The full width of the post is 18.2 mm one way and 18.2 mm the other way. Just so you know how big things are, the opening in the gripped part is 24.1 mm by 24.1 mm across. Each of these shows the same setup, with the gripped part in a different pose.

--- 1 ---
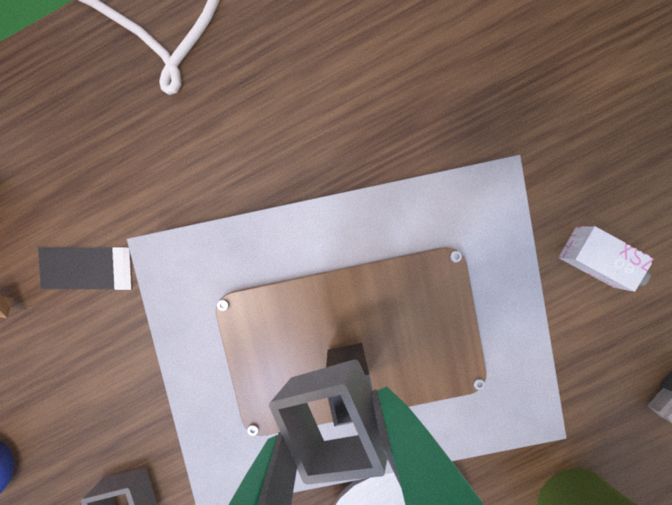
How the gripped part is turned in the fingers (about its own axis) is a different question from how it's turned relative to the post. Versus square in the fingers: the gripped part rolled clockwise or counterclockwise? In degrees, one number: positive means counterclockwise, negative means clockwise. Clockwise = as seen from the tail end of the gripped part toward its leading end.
-0.6

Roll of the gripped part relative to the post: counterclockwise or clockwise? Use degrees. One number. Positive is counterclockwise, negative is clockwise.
+12.8

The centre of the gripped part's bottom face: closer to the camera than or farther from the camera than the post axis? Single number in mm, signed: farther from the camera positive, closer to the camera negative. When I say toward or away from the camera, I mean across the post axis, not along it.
-4

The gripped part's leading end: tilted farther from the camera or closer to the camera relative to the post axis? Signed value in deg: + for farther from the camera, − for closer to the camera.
-4.0
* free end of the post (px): (352, 403)
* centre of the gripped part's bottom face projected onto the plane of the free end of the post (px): (338, 394)

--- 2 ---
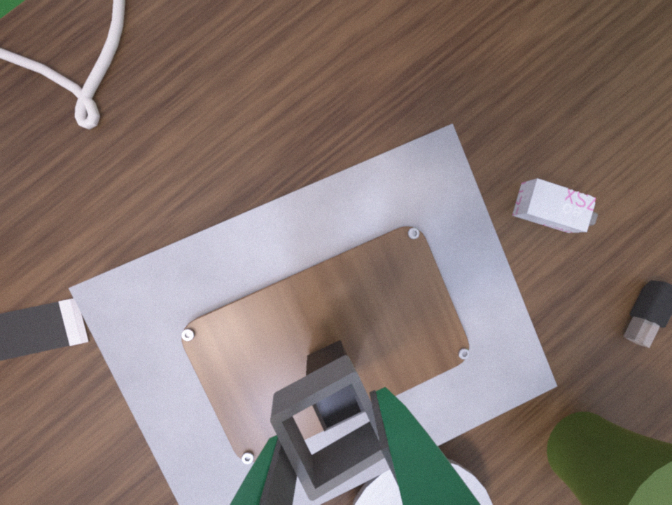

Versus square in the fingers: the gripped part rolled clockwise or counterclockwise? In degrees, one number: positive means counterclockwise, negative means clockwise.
0.0

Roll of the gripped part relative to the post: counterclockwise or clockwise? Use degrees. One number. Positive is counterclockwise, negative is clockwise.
+1.0

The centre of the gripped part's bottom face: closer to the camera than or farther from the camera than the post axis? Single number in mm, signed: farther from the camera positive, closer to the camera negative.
0

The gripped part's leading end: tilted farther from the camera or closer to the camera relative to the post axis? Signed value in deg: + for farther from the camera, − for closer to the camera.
+1.4
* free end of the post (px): (336, 403)
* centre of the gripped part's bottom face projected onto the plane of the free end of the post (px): (327, 405)

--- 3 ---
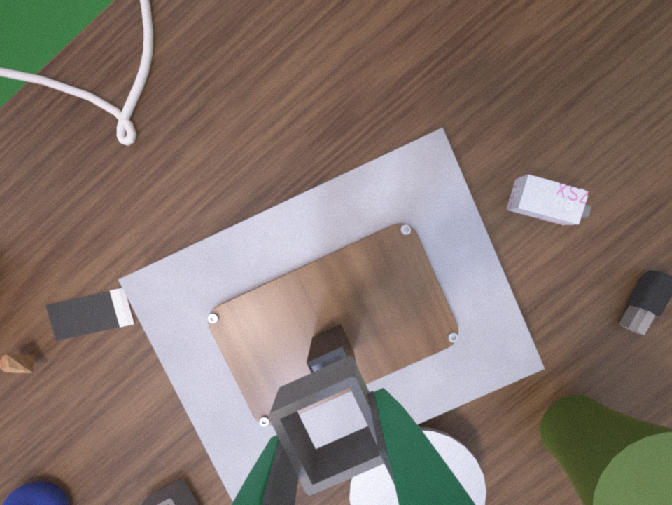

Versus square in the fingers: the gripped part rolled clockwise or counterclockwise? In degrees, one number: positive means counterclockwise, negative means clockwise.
0.0

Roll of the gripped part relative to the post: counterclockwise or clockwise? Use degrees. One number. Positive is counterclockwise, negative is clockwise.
0.0

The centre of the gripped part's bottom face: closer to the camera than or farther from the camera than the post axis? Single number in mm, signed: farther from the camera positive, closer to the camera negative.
0

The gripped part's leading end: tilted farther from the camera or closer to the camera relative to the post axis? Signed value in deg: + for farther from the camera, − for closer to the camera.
0.0
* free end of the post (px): (332, 374)
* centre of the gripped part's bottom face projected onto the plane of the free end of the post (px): (332, 374)
